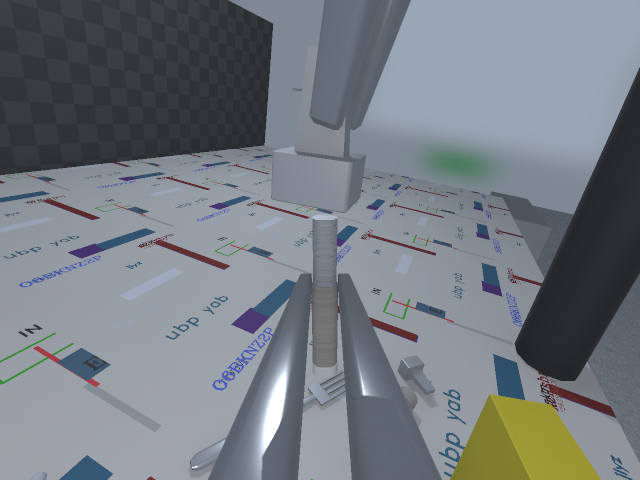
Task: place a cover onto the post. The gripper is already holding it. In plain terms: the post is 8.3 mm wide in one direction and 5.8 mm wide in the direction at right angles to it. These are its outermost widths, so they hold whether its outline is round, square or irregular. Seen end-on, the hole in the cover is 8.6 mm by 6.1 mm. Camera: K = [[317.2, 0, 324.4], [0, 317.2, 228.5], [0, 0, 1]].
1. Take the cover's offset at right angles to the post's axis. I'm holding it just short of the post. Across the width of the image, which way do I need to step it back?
To the right.

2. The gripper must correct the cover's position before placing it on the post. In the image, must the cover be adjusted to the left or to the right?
To the right

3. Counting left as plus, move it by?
-1.9 mm

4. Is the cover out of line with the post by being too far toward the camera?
Yes

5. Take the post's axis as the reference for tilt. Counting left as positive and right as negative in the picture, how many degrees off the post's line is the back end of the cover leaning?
-5°

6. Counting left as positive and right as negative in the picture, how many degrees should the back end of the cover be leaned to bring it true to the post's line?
5°
